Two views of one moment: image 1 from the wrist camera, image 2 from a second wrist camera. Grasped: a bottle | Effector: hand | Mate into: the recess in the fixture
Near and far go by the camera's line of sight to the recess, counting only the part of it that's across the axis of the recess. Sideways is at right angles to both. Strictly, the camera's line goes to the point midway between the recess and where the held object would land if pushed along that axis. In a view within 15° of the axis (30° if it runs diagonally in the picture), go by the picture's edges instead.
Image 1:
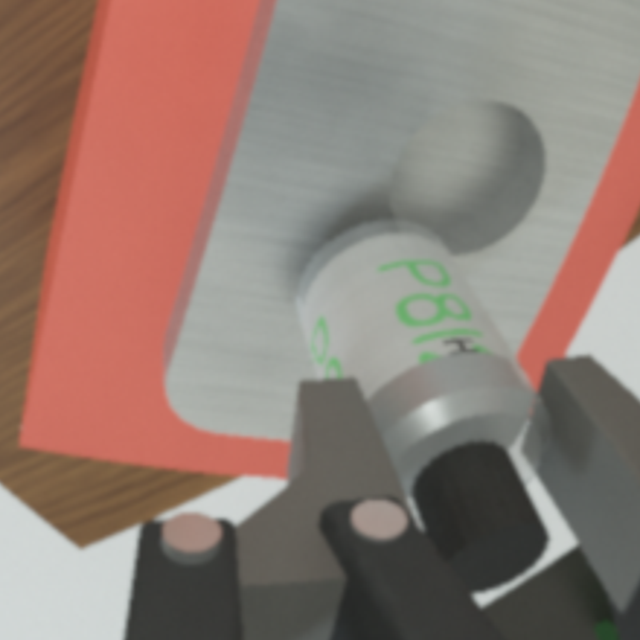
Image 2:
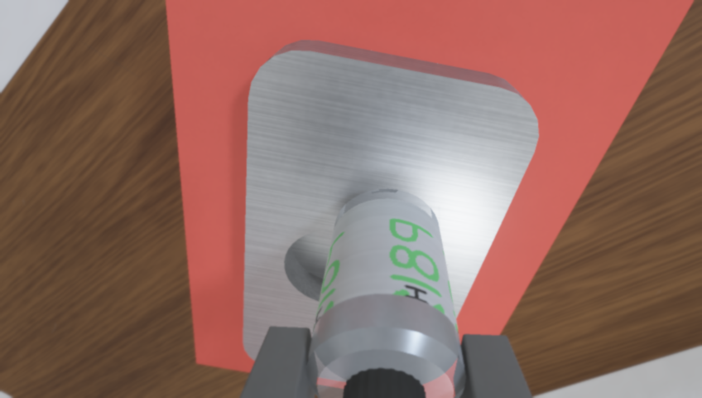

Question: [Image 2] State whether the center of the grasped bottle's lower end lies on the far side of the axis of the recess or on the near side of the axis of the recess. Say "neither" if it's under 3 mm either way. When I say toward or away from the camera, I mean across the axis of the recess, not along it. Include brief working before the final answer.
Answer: Image 2: leading end at x=386, y=228, recess at x=332, y=269
Image 1: leading end at x=372, y=282, recess at x=470, y=181
Let g be the gap along the axis, d the offset away from image 2's camera, and s the offset to the right in image 2
s ≈ 12.0 mm
In image 2 it looks -11.2 mm out along the axis: 0.69 g + 0.72 d - 0.06 s = -11.2
In image 1 it looks 2.1 mm out along the axis: 0.59 g - 0.51 d - 0.63 s = 2.1
Solving: g = 2.1 mm, d = -16.5 mm
So: near side
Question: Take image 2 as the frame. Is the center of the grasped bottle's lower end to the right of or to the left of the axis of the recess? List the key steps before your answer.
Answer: Leading end at x=386, y=228, recess at x=332, y=269
Gap along the axis ≈ 2.2 mm
Pushed straight in, it lands at x=386, y=222
Its miss has a component of 48.8 px right
Scale that way ≈ 4.07 px/mm
Offset = 48.8 / 4.07 = 12.0 mm
So: right
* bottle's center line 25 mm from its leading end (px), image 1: x=424, y=393
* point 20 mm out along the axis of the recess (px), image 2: x=321, y=334
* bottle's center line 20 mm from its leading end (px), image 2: x=385, y=293
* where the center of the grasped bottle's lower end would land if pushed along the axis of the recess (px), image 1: x=368, y=274
